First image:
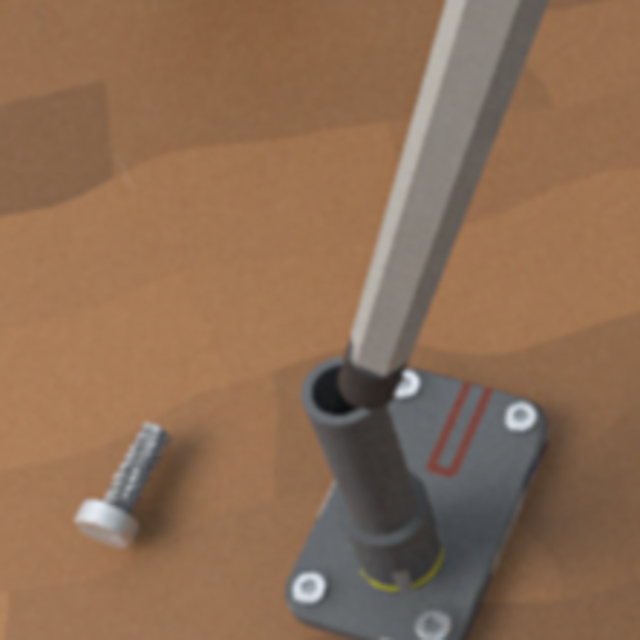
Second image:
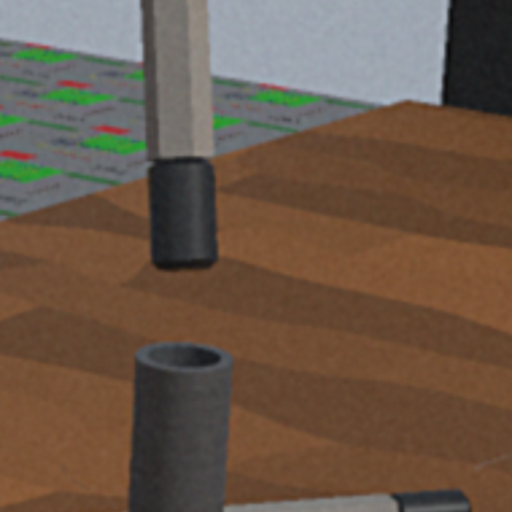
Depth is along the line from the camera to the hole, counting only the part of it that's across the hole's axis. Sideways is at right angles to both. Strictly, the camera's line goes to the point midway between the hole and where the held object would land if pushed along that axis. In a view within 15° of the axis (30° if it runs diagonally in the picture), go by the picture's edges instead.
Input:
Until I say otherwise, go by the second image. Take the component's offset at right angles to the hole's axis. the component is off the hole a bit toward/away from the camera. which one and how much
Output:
away, 7.8 mm
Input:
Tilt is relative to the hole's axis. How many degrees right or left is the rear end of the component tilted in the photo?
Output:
5° left.
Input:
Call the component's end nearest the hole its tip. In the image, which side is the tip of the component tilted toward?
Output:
Right
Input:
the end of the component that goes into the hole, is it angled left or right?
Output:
right
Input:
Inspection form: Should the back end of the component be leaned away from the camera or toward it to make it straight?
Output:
The back end should be leaned 19° toward the camera.
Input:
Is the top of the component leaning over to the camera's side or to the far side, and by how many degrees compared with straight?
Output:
To the far side, 19 degrees.
